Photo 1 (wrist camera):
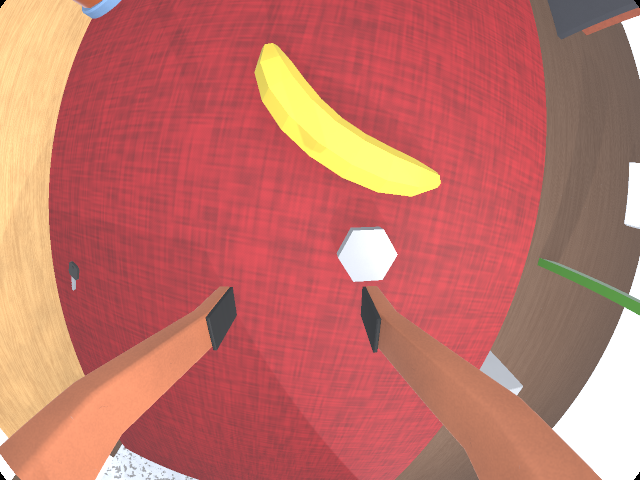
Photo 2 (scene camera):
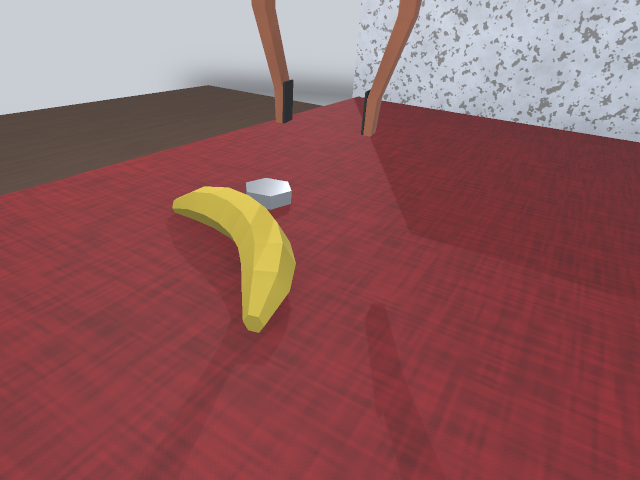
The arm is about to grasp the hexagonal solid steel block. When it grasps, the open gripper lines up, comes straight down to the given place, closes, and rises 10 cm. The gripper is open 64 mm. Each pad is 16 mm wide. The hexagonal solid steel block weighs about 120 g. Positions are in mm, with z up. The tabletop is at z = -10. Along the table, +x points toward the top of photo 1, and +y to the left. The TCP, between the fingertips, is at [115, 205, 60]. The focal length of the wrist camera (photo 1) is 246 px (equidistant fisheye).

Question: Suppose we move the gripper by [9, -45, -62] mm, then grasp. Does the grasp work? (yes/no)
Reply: yes

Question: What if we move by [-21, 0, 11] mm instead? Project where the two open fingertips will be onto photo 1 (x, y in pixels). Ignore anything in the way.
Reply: [234, 347] and [362, 348]

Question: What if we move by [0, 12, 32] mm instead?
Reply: [187, 332] and [344, 338]

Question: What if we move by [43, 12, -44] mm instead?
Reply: [233, 208] and [332, 206]

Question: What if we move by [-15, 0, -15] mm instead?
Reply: [245, 312] and [355, 312]
